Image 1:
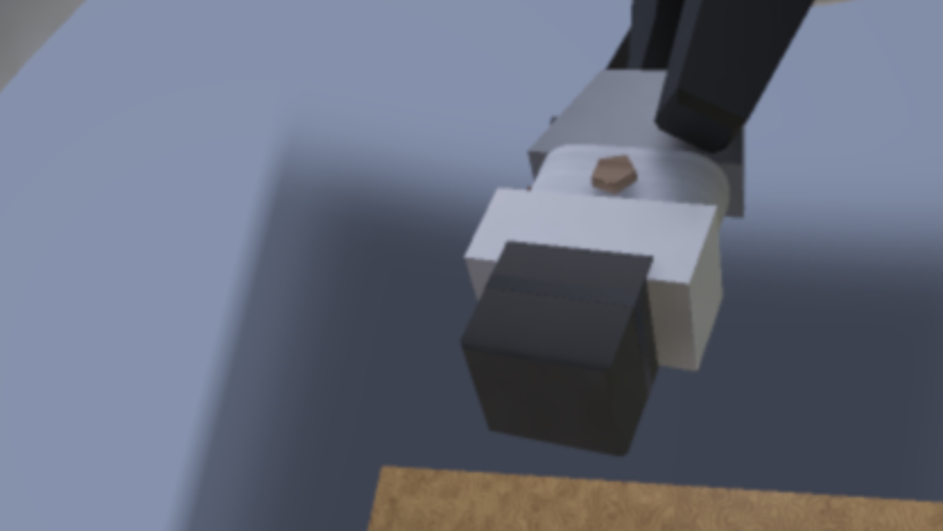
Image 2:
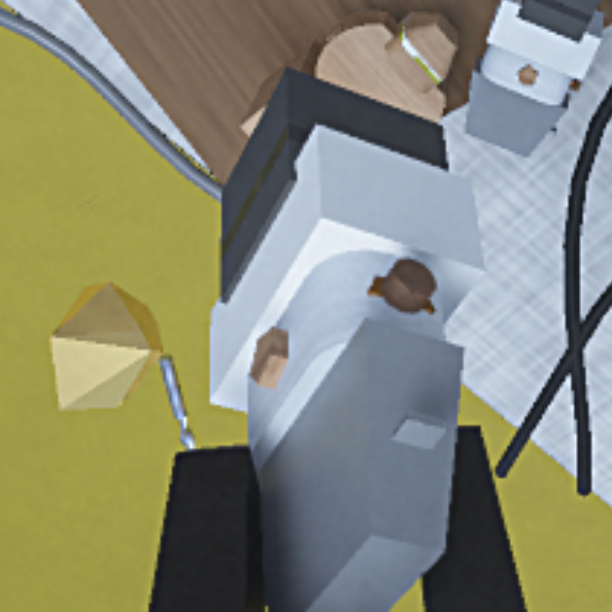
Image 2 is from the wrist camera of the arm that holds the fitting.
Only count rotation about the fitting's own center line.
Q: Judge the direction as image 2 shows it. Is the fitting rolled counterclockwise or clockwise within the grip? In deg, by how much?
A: clockwise, 30°
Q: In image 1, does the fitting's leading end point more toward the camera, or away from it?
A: toward
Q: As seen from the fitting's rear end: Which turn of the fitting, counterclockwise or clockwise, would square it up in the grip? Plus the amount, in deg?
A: counterclockwise, 30°
